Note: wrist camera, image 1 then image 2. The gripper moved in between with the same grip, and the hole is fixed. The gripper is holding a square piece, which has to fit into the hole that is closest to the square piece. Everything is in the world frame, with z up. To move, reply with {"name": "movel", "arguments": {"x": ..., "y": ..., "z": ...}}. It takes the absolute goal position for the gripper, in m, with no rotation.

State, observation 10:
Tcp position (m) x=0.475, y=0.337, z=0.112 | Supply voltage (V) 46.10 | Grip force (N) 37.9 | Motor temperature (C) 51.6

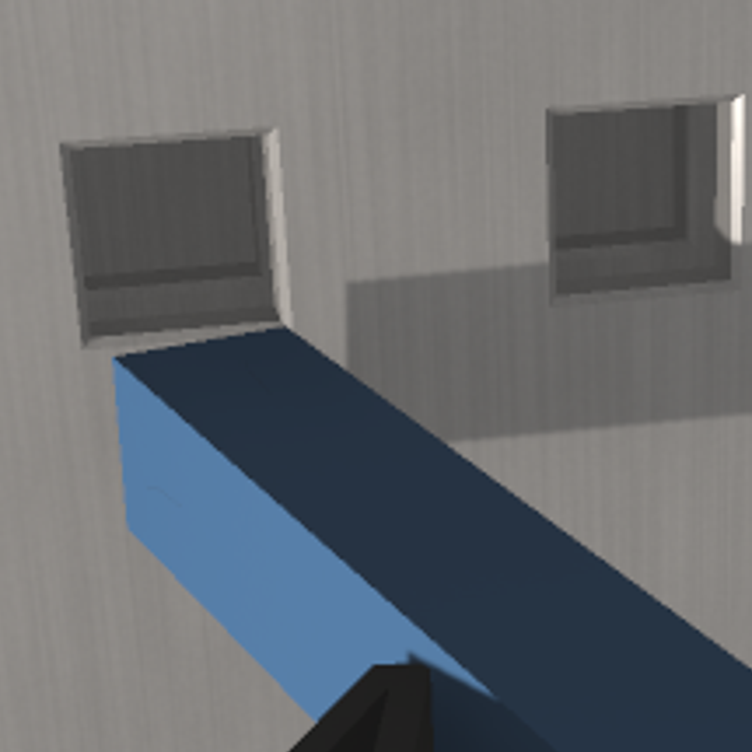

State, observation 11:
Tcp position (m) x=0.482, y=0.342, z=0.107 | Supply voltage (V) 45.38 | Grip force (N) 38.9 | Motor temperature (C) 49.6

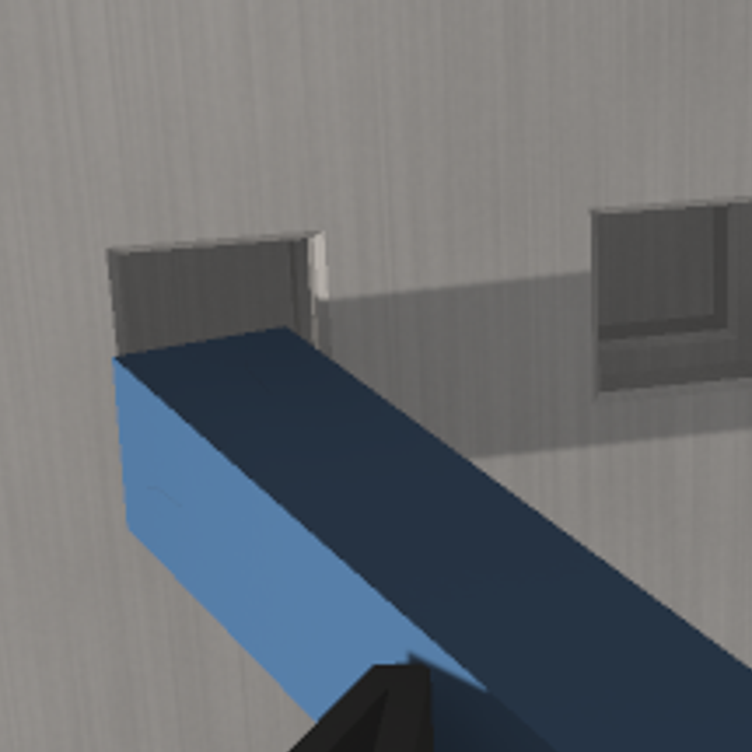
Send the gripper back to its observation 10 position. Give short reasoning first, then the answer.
Now at x=0.482, y=0.342, z=0.107
Move by x=-0.007, y=-0.005, z=0.005
x: 0.482 - 0.007 = 0.475
y: 0.342 - 0.005 = 0.337
z: 0.107 + 0.005 = 0.112
Final answer: {"name": "movel", "arguments": {"x": 0.475, "y": 0.337, "z": 0.112}}
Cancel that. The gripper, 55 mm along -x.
{"name": "movel", "arguments": {"x": 0.427, "y": 0.342, "z": 0.107}}
